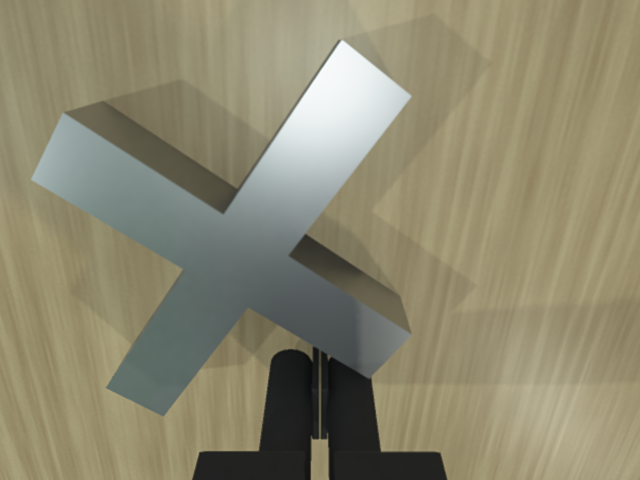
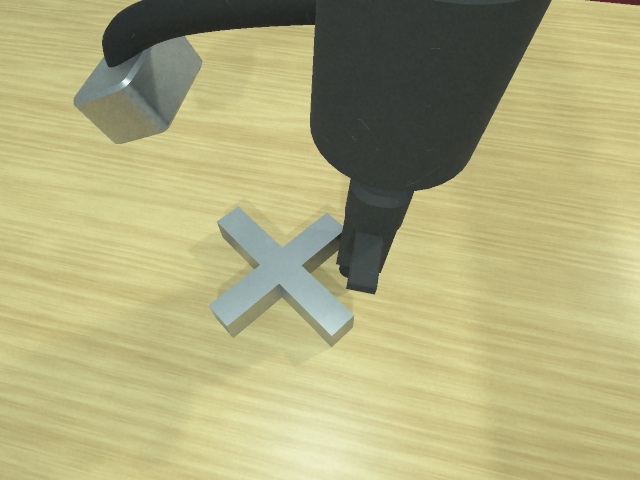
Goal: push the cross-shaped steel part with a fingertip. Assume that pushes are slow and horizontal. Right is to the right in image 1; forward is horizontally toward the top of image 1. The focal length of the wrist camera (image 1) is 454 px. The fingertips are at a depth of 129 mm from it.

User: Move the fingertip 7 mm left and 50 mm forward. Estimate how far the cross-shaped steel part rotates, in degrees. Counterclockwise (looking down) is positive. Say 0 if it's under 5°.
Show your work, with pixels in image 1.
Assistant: The push goes from [320, 370] to [292, 204].
In image 1, it goes mostly up.
The center of mass is at [242, 246]. Projected to the push's height, it's at [245, 238].
The push's line passes right of the center of mass.
Pushing up, right of the center of mass, turns it counterclockwise.
Answer: 36
